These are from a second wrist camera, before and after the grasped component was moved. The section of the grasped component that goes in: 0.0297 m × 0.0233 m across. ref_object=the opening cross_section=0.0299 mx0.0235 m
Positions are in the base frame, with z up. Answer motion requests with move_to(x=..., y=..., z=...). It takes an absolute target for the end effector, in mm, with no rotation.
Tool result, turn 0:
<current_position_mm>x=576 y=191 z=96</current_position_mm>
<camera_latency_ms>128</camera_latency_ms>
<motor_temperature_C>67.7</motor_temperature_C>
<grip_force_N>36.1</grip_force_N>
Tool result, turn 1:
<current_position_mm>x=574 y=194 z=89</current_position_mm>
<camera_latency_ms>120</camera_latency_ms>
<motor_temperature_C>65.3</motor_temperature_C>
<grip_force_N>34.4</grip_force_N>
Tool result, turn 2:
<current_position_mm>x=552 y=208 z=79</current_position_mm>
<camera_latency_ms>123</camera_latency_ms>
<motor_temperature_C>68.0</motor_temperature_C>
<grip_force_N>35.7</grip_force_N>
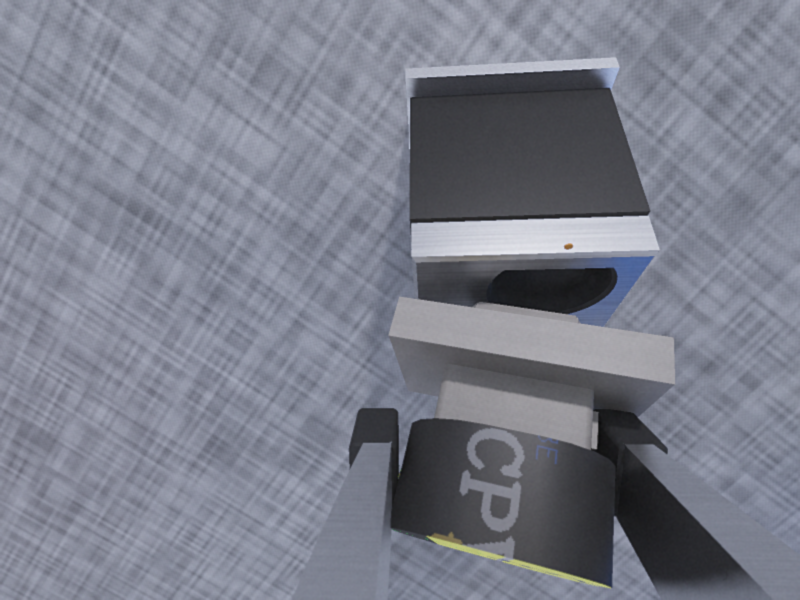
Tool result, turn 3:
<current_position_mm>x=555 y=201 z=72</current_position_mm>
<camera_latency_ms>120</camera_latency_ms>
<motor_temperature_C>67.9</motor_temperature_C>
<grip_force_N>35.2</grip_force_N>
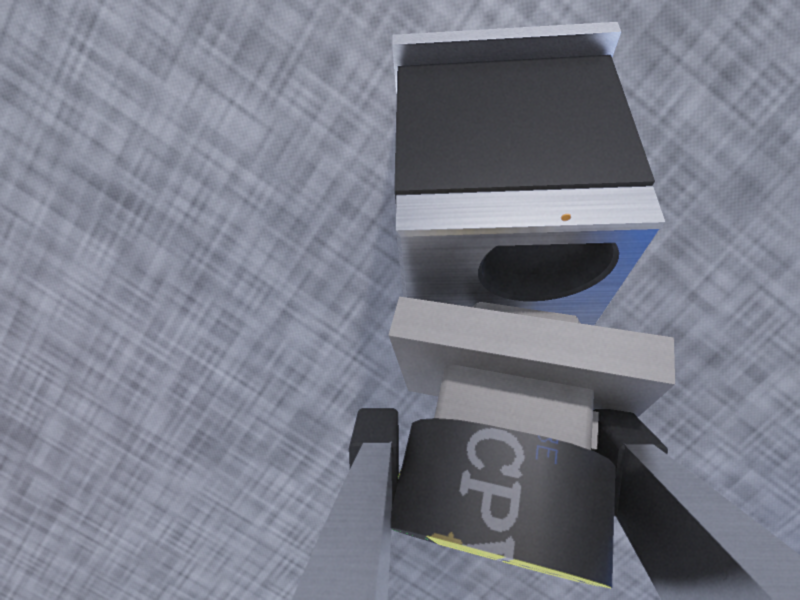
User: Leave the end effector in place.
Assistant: move_to(x=555, y=201, z=72)
